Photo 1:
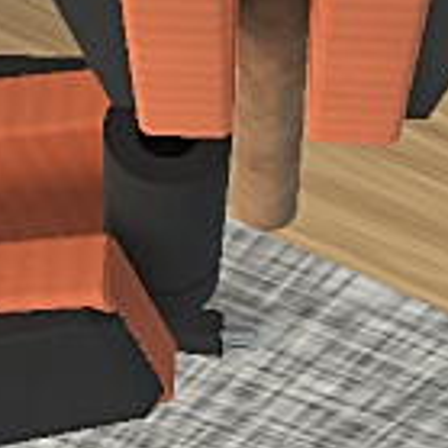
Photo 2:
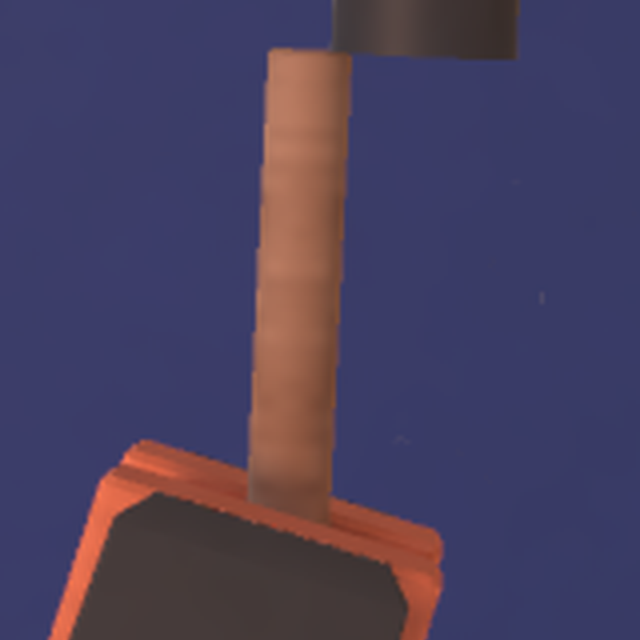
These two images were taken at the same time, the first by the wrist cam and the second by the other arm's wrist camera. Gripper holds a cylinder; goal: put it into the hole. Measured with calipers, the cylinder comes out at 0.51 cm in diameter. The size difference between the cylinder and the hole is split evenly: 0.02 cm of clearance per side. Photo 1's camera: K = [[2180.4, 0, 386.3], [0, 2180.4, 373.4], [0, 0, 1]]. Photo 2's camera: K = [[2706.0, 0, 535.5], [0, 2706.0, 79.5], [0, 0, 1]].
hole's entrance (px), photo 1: [168, 130]
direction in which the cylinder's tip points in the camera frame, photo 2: [0.05, -1.00, 0.01]
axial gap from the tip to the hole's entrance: 0 mm
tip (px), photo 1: [266, 207]
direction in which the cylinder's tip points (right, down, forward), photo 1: [-0.07, 0.46, 0.88]
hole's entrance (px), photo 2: [423, 55]
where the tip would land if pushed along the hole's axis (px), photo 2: [310, 46]
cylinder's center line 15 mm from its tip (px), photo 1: [270, 101]

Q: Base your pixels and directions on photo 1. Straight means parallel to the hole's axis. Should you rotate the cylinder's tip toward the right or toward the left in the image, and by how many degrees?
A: Toward the left, 3°

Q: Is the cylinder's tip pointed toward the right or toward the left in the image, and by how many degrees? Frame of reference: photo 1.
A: Toward the right, 3°
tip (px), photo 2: [310, 50]
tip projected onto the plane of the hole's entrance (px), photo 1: [266, 208]
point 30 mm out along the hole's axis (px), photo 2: [400, 571]

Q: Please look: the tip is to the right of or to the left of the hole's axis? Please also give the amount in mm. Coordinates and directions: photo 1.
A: 9 mm right

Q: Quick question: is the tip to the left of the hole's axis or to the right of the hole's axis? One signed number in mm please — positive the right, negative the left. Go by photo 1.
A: +9

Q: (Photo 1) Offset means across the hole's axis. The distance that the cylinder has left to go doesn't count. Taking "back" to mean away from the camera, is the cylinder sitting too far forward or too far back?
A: too far forward

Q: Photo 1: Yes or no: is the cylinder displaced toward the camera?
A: Yes

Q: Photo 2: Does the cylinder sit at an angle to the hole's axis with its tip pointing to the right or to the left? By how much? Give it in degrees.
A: 0 degrees

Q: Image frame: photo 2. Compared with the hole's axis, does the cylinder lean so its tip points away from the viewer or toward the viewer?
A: away

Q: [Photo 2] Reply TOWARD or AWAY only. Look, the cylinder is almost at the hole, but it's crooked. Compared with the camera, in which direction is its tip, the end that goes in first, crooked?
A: AWAY
